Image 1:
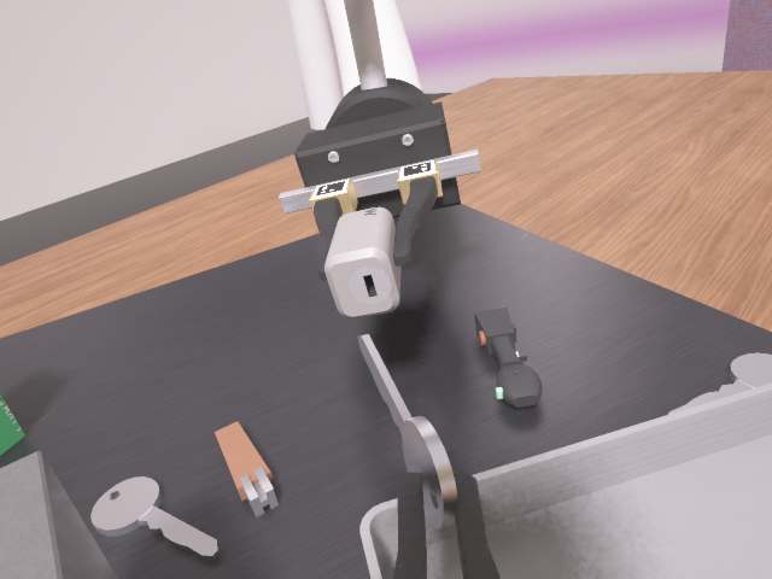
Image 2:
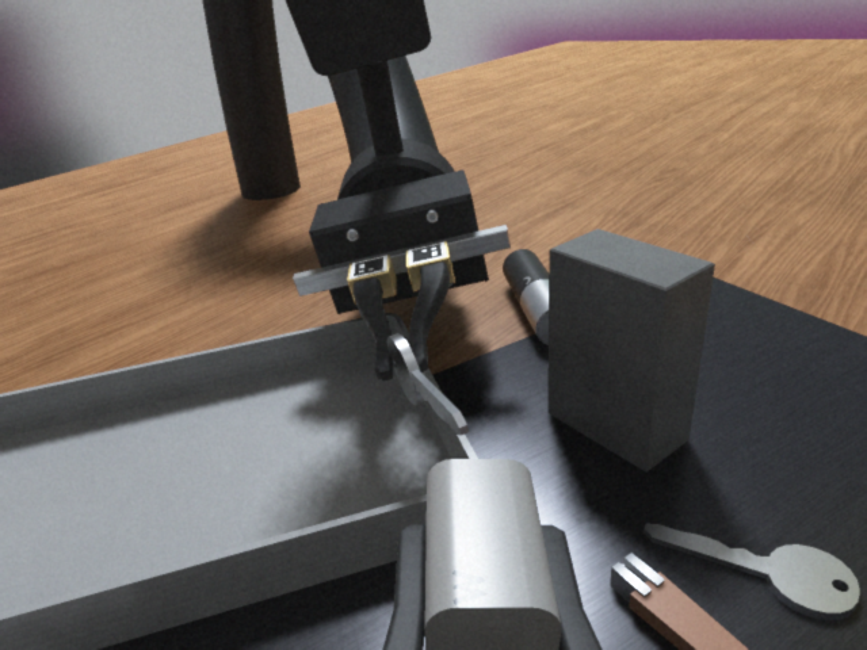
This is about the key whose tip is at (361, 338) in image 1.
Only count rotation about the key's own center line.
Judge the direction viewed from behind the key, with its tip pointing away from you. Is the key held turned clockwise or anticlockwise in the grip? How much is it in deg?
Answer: Clockwise, 1°

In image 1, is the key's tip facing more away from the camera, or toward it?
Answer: Away
